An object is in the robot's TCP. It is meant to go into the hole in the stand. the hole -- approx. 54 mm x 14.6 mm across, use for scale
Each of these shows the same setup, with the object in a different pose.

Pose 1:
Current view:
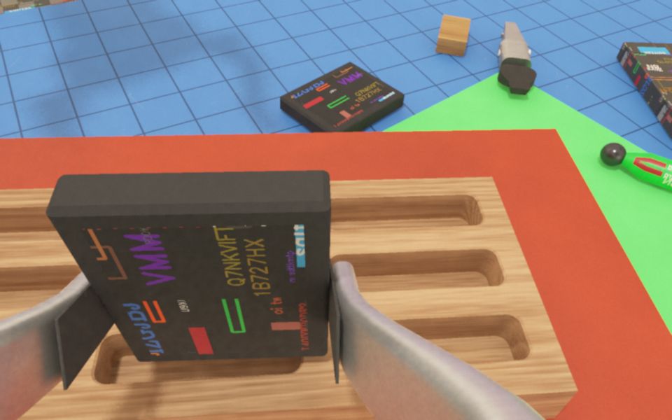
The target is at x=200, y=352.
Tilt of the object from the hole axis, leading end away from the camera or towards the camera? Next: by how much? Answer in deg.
Away, 3°

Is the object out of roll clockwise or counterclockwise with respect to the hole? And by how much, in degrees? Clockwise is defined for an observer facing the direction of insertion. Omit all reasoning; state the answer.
Clockwise, 2°

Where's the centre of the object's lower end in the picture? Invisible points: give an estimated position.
x=234, y=343

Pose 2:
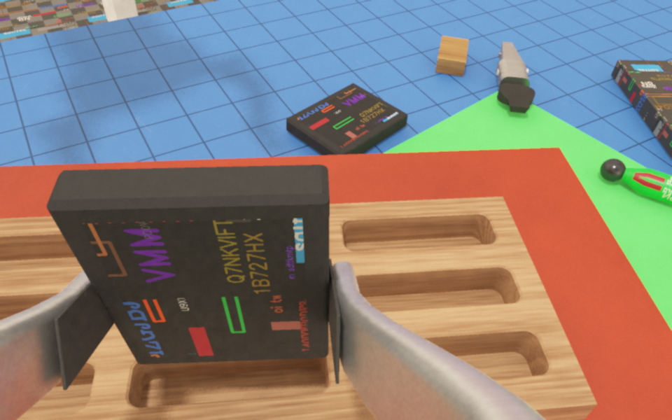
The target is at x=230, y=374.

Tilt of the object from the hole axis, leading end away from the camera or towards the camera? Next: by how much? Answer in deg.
Away, 3°

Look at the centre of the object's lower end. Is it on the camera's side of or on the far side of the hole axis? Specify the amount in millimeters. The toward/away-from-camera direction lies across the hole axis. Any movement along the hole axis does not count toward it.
Far side, 1.8 mm

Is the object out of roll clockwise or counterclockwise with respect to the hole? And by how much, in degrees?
Clockwise, 3°

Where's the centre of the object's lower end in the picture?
x=235, y=345

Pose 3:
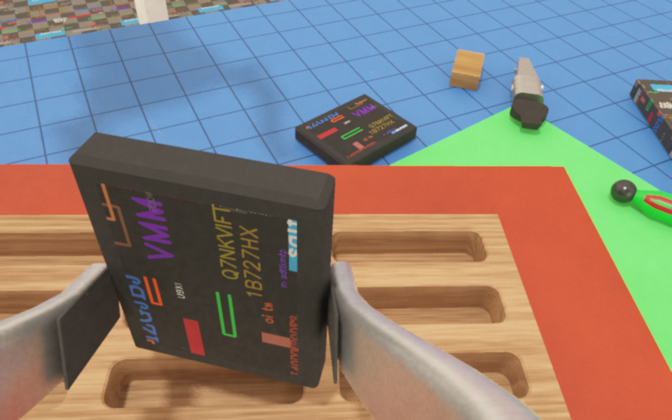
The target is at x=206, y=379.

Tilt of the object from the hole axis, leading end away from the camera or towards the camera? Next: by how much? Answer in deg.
Towards, 2°

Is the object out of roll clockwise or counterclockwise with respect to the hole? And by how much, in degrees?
Clockwise, 16°

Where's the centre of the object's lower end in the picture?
x=230, y=353

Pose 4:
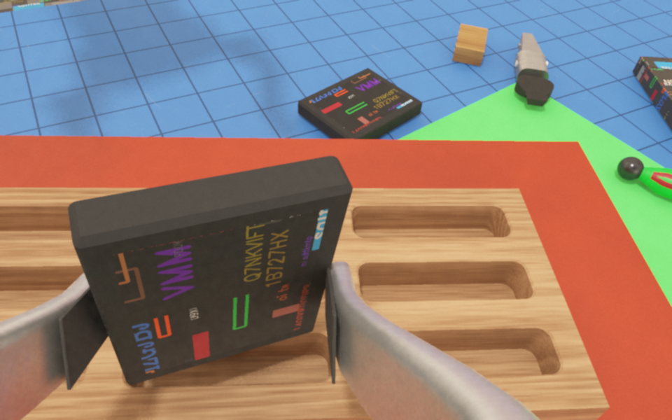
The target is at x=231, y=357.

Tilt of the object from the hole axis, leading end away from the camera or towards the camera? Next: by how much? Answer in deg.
Away, 6°

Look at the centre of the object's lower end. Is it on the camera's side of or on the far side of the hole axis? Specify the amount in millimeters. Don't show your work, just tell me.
Far side, 3.2 mm

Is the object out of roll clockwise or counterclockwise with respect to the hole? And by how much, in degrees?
Counterclockwise, 18°

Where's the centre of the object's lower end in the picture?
x=221, y=341
